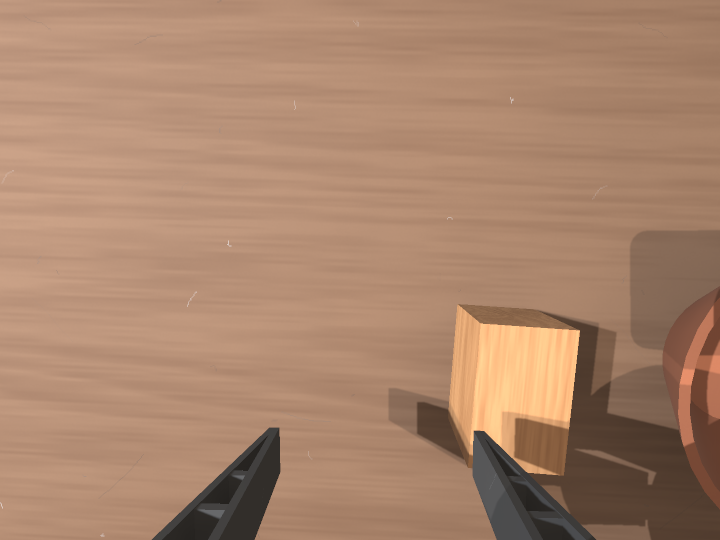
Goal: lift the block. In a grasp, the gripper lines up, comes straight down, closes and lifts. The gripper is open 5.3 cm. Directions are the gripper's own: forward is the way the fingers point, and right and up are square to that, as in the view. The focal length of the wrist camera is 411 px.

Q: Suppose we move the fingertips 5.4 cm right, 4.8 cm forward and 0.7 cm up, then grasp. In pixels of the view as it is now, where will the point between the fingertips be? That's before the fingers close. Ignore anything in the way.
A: (515, 371)

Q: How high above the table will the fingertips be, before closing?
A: 1.1 cm

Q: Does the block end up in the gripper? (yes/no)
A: yes
